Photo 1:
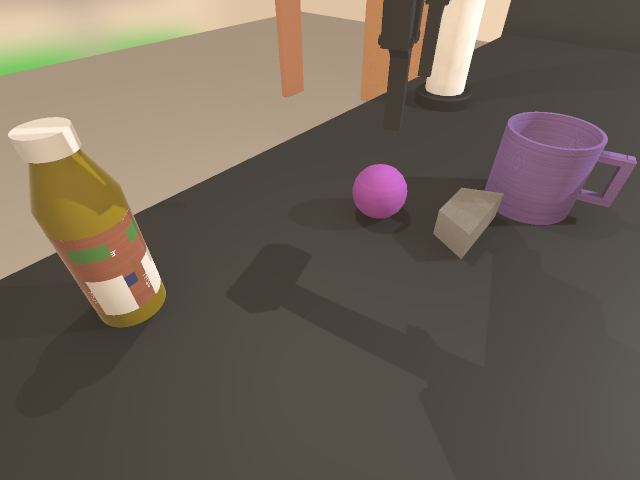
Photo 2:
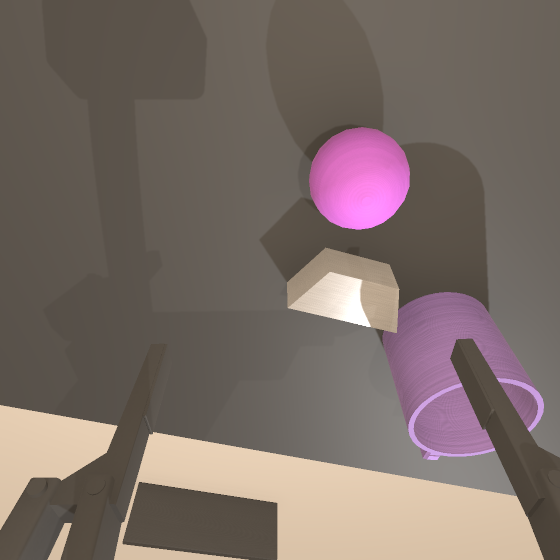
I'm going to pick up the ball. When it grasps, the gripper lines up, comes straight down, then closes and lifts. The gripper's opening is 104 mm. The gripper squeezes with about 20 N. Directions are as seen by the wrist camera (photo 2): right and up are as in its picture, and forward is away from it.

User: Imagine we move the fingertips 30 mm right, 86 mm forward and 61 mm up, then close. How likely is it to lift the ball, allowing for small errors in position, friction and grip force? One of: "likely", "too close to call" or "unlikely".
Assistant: unlikely

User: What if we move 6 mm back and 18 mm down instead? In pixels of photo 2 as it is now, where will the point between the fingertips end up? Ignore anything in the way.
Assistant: (312, 403)

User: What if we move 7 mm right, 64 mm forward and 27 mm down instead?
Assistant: (314, 381)
